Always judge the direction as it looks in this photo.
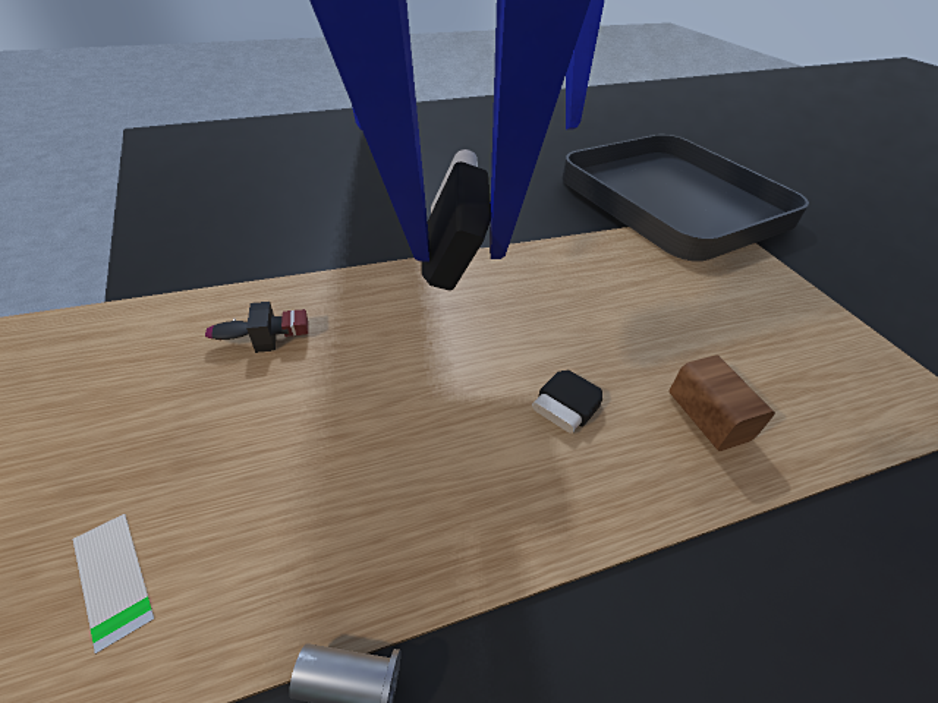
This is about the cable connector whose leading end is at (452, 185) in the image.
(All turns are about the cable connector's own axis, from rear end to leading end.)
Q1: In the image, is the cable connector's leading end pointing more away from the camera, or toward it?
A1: Away
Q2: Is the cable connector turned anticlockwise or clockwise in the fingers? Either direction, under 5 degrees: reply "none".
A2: Clockwise
